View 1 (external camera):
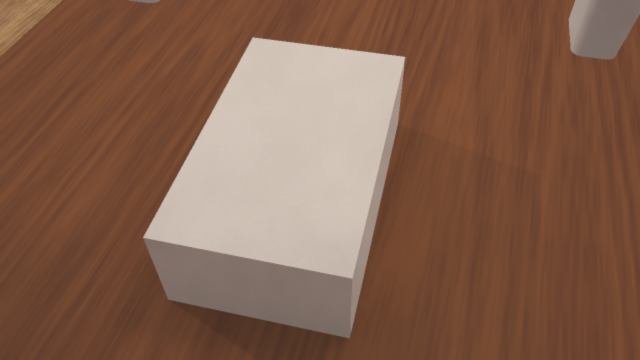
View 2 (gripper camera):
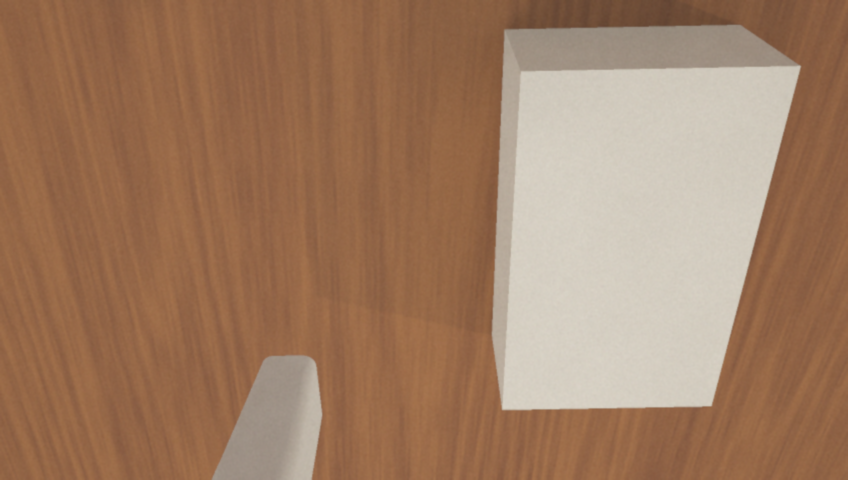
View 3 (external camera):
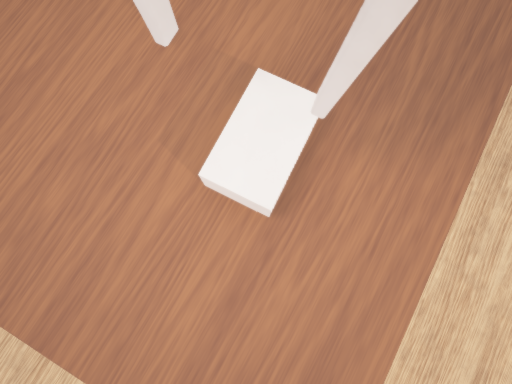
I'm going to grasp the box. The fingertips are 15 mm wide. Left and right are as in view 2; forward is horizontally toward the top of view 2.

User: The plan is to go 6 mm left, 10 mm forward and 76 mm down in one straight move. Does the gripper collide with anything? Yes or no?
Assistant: Yes
